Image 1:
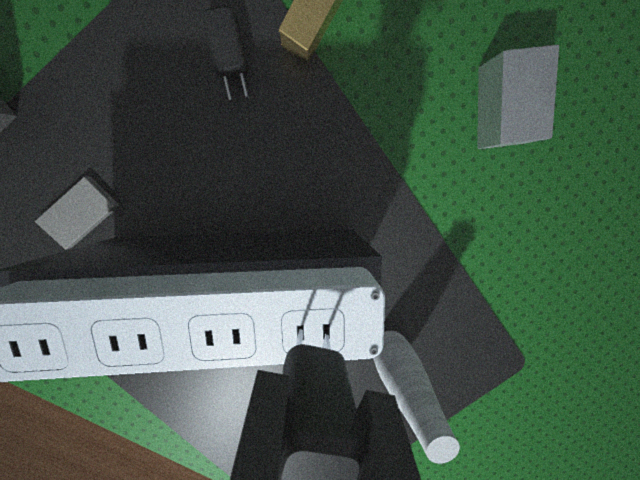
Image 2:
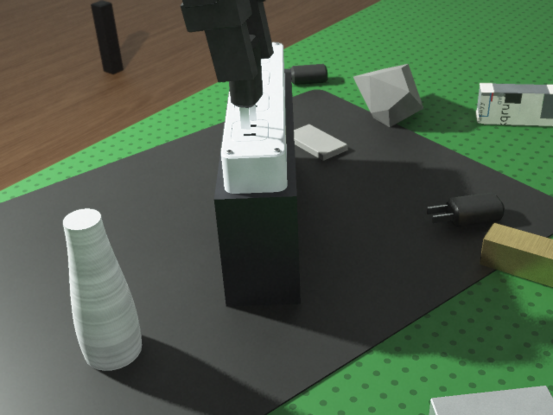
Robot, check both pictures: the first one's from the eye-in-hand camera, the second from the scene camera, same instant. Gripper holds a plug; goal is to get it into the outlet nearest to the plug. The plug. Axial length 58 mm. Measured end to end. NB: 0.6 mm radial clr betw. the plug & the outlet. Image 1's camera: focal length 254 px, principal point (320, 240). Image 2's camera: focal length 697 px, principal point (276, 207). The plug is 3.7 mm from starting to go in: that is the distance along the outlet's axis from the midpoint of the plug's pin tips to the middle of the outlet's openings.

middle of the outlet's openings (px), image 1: (313, 332)
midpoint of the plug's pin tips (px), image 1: (312, 337)
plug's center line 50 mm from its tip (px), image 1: (318, 441)
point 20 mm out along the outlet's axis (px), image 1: (315, 359)
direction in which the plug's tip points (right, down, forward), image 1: [-0.06, -0.21, 0.97]
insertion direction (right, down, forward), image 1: [-0.06, -0.21, 0.97]
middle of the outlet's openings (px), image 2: (250, 130)
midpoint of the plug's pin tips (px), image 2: (249, 124)
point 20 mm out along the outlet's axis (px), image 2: (248, 102)
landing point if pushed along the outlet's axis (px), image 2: (249, 129)
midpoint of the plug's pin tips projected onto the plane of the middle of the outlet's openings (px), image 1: (312, 333)

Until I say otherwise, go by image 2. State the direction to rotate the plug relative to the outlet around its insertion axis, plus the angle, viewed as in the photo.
counterclockwise, 17°

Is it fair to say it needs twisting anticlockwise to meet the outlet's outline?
Yes

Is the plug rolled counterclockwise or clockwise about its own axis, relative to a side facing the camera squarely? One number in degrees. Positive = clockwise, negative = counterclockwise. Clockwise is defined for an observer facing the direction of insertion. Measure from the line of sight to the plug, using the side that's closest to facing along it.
+20

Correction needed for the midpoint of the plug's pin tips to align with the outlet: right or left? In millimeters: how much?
right, 0.4 mm

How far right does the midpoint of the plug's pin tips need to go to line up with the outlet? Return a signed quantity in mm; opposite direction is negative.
+0.4

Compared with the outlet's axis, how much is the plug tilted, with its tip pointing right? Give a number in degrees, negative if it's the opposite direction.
0

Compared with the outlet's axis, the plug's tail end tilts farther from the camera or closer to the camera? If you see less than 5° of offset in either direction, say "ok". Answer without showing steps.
ok

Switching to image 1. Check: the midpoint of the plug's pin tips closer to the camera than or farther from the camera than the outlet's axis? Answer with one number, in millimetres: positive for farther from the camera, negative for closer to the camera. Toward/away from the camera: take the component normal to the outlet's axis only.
+0.4
